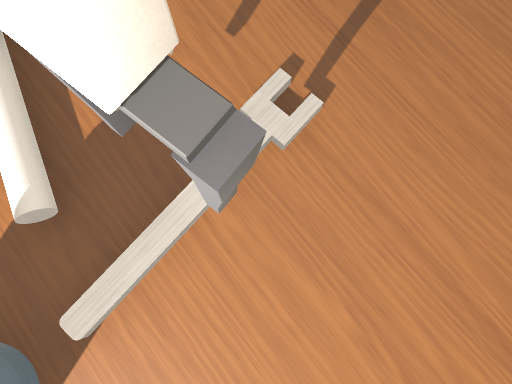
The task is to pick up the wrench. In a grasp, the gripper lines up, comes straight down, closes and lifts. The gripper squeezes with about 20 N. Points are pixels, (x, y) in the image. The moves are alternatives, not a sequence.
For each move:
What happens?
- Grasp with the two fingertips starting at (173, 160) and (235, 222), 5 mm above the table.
It's held firmly, and lifts cleanly.
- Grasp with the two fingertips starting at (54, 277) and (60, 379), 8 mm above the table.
It slips out as the fingers close.
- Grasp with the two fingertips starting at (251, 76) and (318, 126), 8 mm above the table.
It swings in the fingers, since they grip too far from its center of mass.
